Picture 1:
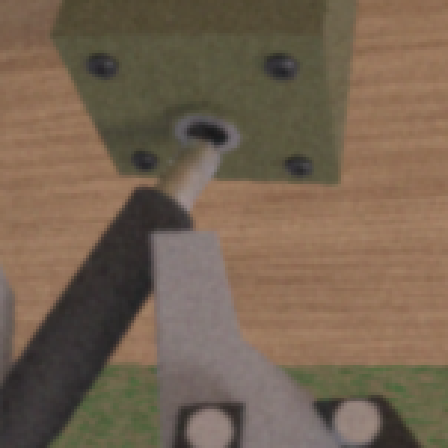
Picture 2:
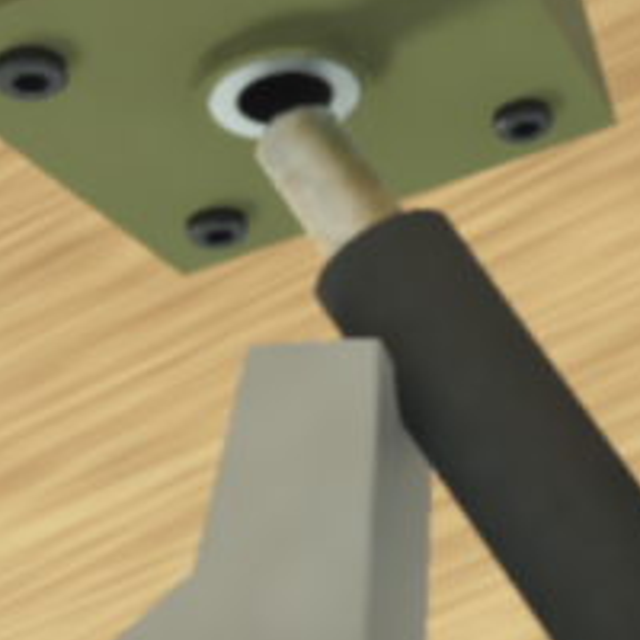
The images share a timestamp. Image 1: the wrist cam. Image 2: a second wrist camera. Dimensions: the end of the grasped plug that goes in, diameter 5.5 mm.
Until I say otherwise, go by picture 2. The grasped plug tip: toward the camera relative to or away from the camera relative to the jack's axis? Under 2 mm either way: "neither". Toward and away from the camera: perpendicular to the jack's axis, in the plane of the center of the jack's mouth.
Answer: neither
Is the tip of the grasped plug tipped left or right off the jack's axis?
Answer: Left
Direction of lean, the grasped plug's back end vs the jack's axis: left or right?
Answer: Right
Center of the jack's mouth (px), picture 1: (207, 134)
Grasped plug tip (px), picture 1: (205, 148)
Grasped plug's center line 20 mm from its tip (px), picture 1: (126, 264)
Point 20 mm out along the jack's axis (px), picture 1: (182, 267)
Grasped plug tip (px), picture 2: (290, 127)
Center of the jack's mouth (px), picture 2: (285, 98)
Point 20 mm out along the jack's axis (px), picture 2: (342, 382)
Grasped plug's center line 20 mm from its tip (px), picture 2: (463, 373)
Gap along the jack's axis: 2.2 mm
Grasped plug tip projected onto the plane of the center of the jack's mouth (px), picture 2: (284, 97)
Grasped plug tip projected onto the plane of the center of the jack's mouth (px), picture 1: (207, 134)
